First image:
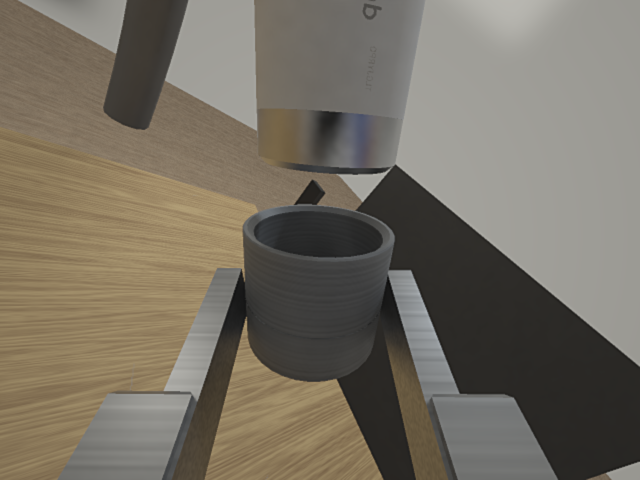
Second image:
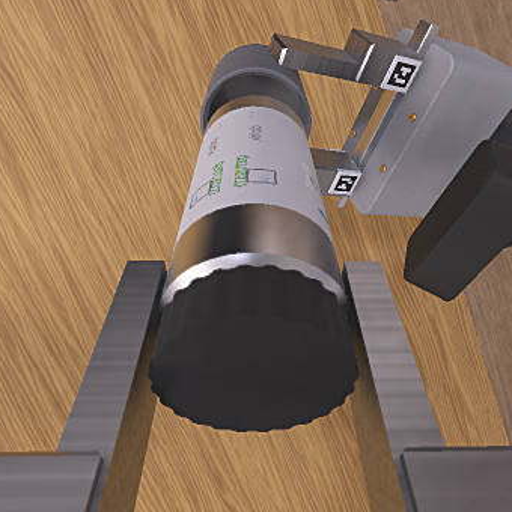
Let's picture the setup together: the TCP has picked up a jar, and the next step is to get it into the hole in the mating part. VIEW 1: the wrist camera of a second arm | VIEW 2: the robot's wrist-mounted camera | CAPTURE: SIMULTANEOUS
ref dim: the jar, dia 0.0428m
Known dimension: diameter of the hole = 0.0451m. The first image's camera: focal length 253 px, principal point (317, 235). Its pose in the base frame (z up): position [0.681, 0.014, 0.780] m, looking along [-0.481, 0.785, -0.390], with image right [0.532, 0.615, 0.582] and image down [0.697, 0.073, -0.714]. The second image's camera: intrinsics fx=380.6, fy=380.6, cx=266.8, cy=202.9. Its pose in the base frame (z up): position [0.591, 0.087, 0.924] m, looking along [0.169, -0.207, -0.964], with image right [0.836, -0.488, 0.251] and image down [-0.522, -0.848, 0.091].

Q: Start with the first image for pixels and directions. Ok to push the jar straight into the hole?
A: Yes. It's lined up and straight, so slide it straight in.
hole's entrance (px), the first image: (319, 225)
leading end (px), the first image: (325, 163)
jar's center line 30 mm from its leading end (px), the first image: (334, 52)
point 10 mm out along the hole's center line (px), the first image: (321, 197)
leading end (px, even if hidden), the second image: (255, 143)
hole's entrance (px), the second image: (255, 124)
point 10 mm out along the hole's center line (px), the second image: (255, 133)
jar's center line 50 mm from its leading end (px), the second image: (255, 214)
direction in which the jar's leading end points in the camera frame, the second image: [-0.02, -0.57, 0.82]
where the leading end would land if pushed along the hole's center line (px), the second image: (255, 123)
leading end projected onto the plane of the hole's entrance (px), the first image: (320, 224)
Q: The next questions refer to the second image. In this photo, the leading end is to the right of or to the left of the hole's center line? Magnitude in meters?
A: left, 0.0001 m
